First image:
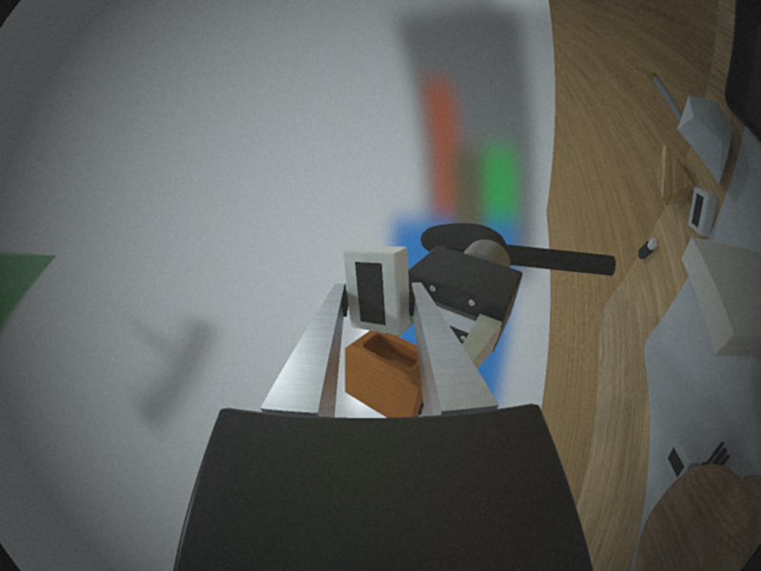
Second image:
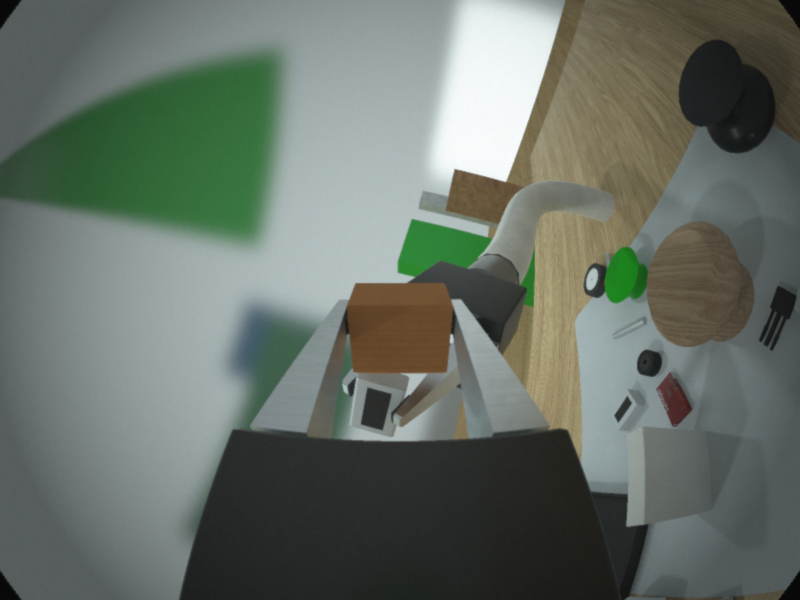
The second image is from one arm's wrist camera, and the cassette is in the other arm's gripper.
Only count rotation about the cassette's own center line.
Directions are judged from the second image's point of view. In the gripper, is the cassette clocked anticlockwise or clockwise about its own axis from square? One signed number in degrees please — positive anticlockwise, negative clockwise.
27
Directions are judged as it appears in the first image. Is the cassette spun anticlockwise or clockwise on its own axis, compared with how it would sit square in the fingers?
clockwise
